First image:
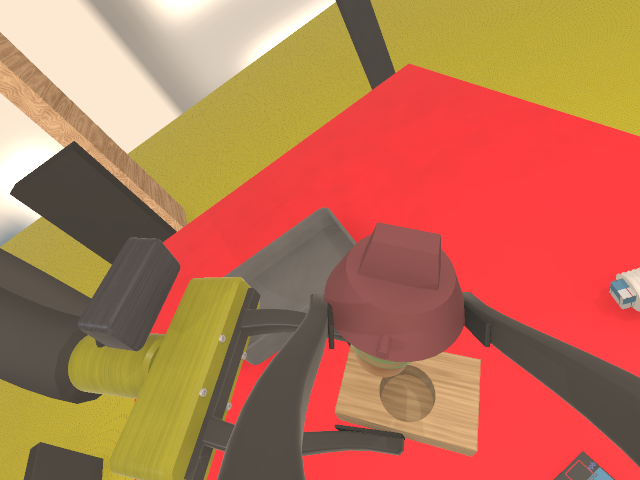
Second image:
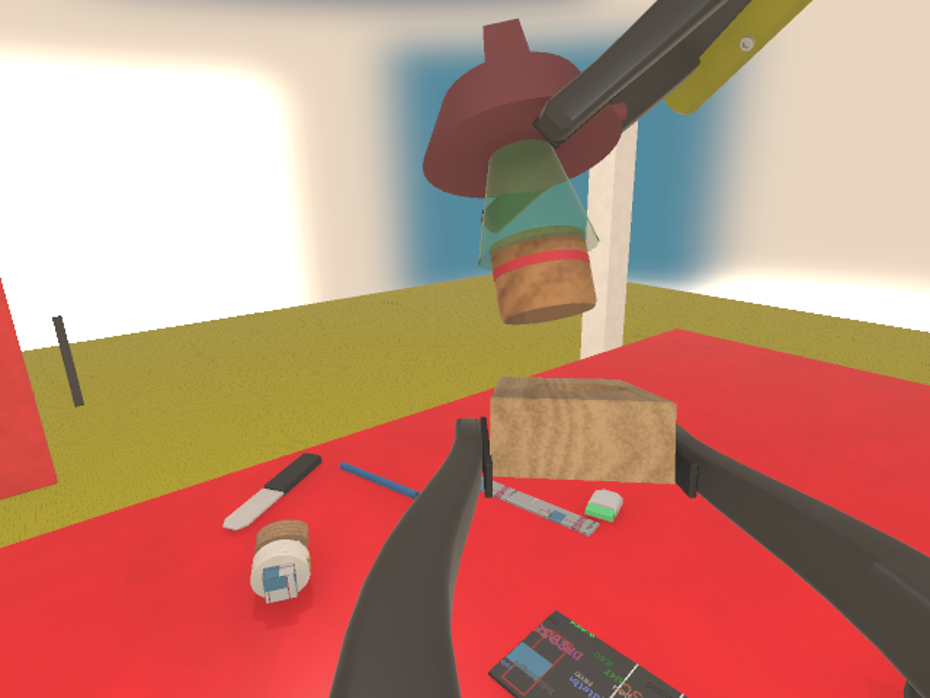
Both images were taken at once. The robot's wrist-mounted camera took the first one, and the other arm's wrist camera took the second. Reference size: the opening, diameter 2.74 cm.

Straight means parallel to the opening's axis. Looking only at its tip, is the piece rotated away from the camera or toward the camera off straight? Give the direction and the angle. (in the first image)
Toward the camera, 8.4°
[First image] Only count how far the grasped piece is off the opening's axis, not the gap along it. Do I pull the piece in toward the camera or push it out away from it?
Pull it in toward the camera, 13 mm.
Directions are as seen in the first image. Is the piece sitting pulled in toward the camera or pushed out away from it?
Pushed out away from the camera, 13 mm.
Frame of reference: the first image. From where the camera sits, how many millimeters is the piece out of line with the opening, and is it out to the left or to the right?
11 mm, to the left
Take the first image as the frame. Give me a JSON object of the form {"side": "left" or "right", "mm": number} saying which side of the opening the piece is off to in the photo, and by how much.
{"side": "left", "mm": 11}
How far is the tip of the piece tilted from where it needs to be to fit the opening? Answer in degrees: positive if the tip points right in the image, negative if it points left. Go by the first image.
-9.6°
